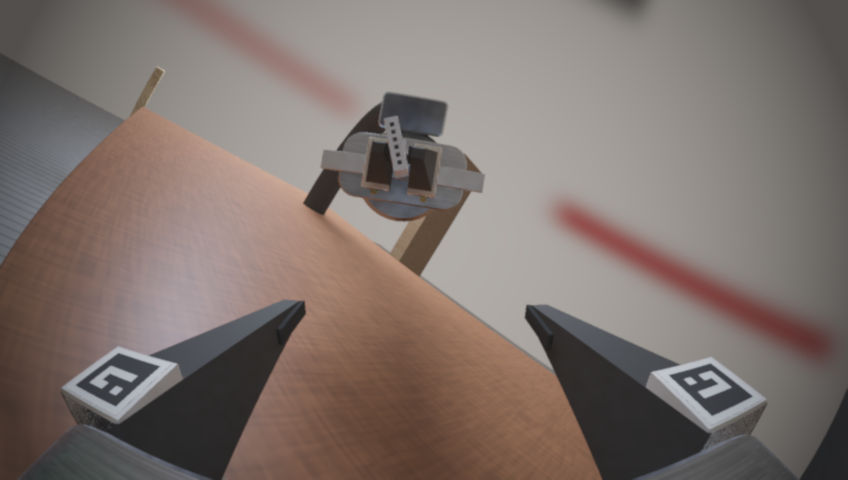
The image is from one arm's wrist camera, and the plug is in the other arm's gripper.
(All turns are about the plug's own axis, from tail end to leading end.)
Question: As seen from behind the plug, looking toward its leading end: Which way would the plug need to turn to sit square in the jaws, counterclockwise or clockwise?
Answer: counterclockwise
